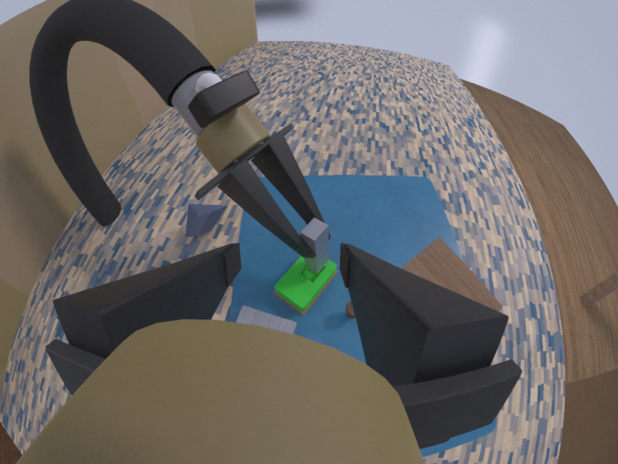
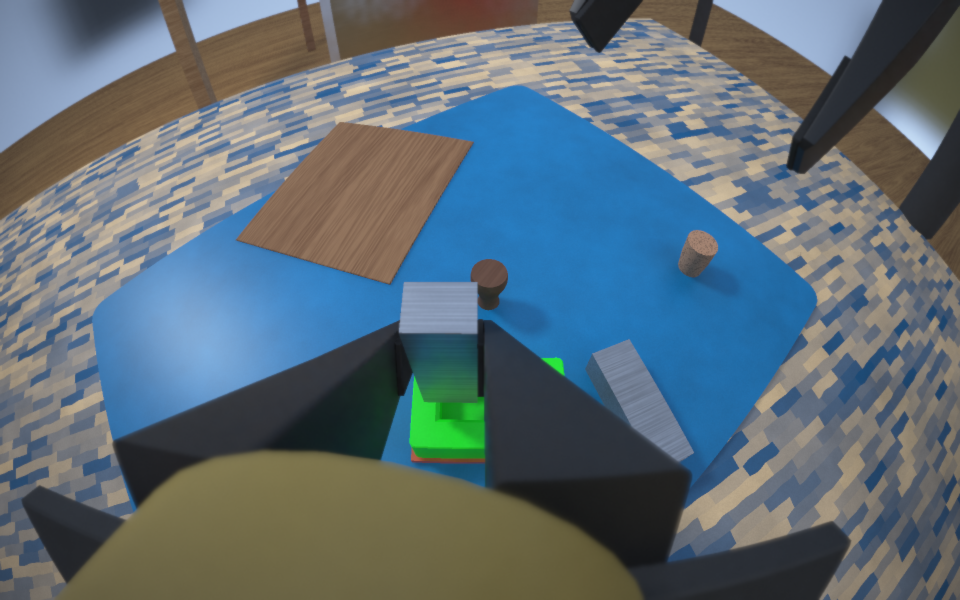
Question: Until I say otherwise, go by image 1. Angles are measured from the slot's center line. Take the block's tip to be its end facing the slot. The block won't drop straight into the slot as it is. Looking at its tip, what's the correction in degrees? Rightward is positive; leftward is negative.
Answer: -4°

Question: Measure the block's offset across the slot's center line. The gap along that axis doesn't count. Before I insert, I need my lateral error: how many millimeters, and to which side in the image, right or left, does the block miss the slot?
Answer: 5.8 mm, right

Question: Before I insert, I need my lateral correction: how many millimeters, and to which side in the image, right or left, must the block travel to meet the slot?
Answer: 5.8 mm, left

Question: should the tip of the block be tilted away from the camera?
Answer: yes

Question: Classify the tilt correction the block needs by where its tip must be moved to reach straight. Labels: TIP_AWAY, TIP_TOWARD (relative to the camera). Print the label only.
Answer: TIP_AWAY

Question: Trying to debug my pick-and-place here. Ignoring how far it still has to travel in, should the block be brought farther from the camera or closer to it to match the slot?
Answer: Closer

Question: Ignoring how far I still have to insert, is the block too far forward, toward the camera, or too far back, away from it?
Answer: It's too far back.

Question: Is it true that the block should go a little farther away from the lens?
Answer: No
